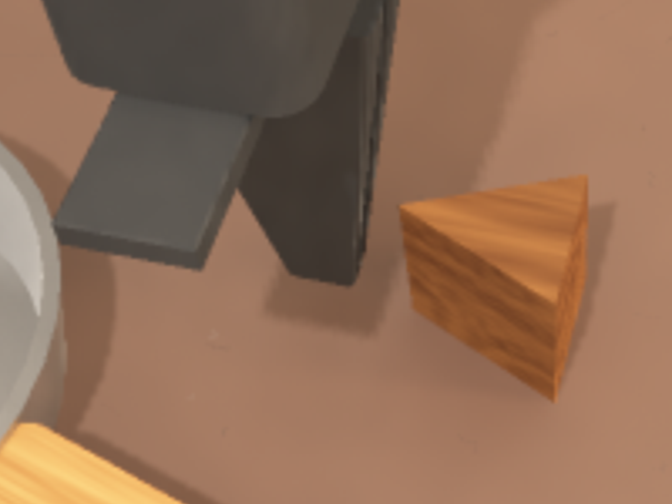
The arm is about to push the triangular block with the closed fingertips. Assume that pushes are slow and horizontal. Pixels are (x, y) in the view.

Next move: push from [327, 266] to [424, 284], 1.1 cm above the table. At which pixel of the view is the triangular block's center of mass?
[515, 280]

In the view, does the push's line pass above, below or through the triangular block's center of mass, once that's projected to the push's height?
Through it

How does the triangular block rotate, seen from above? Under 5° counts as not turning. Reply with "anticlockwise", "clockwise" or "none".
none
